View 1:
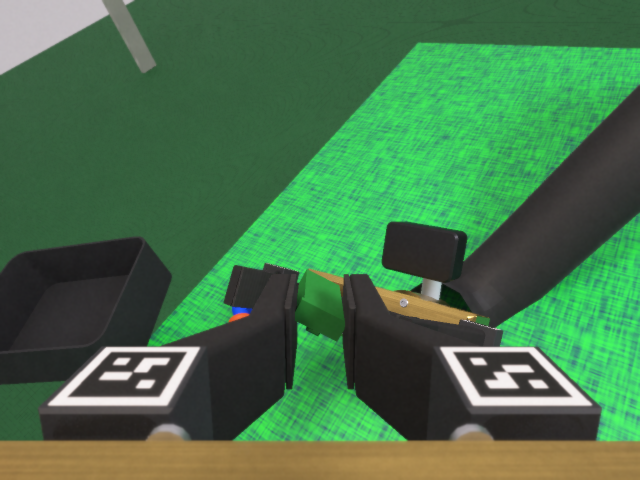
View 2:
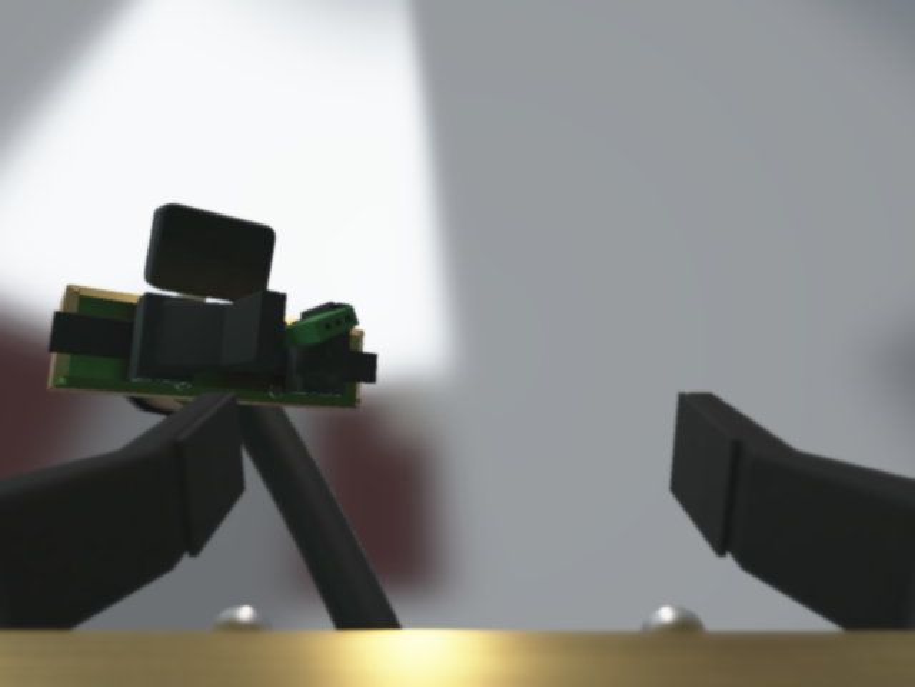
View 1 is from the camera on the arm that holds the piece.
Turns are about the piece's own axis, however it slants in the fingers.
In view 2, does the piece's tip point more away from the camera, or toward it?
Toward

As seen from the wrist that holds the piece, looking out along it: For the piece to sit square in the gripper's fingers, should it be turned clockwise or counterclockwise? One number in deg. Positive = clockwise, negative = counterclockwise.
-28

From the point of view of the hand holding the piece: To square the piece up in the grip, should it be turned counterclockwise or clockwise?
Counterclockwise

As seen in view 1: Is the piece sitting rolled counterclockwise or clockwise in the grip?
Clockwise
